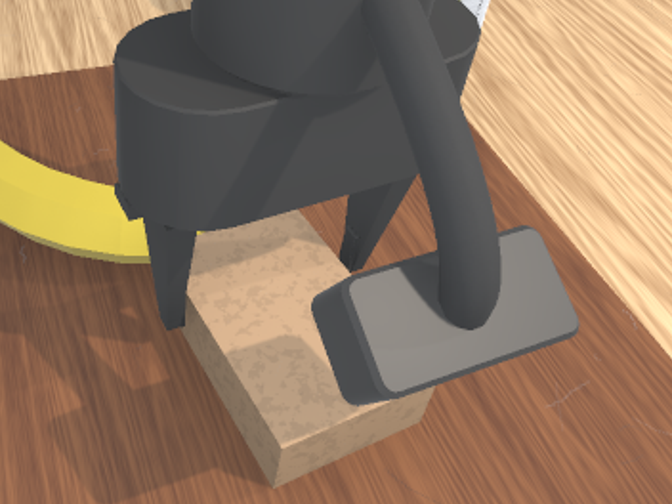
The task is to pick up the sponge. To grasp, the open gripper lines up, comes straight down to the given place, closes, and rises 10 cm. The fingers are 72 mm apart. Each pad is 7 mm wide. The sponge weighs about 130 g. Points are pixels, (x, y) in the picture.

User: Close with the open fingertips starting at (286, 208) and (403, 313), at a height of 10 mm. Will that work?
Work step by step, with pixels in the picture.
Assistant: Way in: clear.
Between the pads: nothing. They close 5 mm to the side of it.
Answer: No.
